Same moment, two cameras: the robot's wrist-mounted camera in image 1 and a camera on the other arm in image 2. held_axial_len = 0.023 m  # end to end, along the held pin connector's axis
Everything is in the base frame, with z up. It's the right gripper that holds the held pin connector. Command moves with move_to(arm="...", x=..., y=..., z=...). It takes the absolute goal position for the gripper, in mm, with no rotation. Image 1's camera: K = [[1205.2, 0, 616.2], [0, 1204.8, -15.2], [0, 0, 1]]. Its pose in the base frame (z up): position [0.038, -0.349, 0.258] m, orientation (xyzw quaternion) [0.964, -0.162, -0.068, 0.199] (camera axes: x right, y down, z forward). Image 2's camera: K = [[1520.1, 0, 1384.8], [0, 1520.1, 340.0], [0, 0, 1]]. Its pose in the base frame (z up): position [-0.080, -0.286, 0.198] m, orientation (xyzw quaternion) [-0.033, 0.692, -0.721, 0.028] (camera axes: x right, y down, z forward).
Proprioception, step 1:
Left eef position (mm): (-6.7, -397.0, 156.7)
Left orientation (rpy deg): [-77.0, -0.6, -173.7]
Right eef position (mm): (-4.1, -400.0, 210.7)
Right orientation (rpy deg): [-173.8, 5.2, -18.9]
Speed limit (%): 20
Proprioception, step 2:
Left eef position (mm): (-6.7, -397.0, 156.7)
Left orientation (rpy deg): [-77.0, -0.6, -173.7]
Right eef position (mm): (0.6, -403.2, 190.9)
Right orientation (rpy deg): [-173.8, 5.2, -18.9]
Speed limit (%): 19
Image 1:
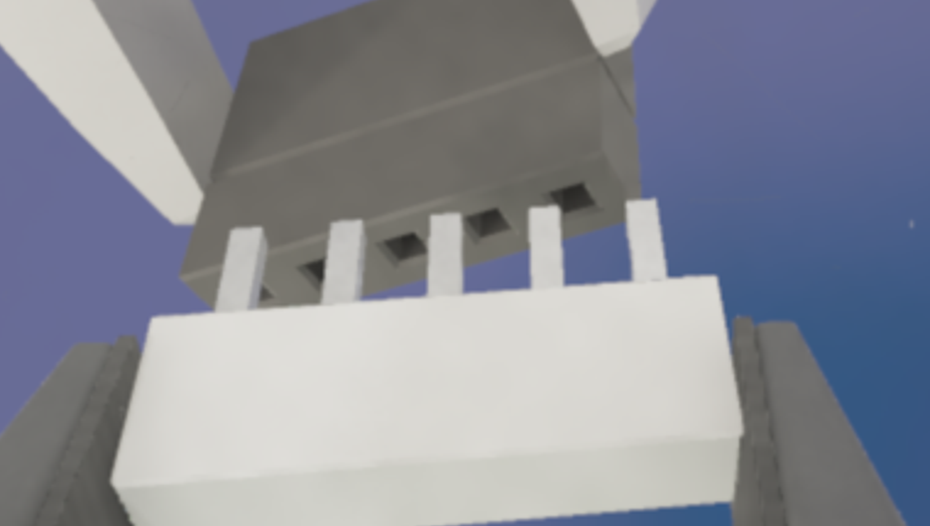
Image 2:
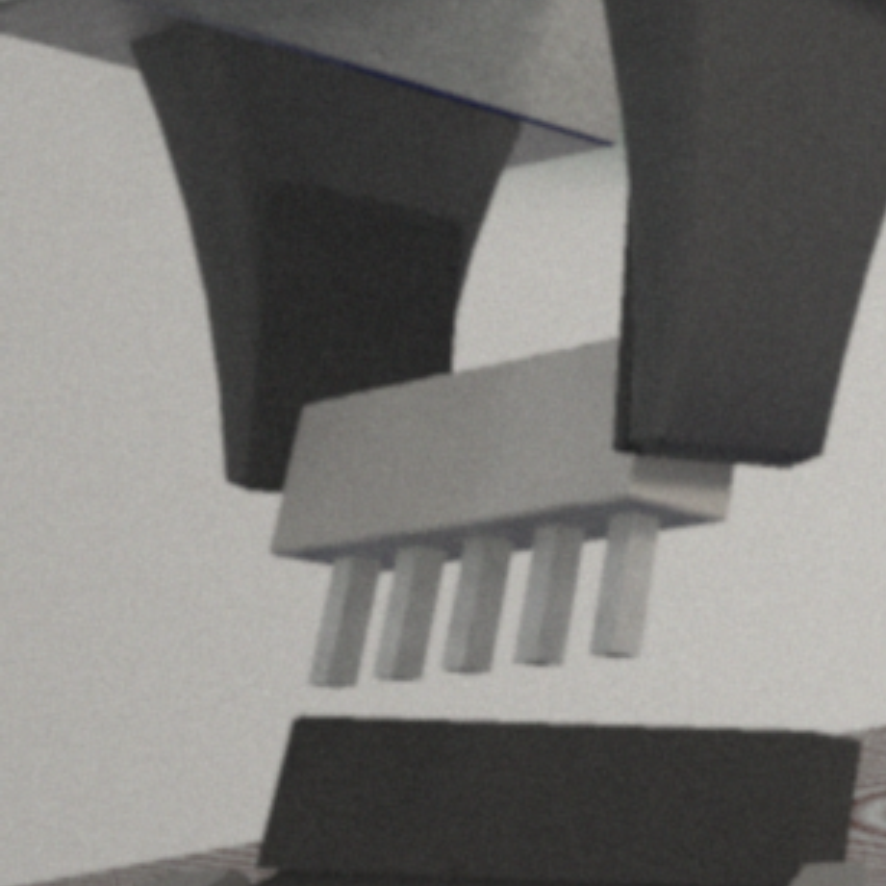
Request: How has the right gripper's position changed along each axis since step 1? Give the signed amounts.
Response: (4.7, -3.2, -19.8)
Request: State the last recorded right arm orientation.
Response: [-173.8, 5.2, -18.9]
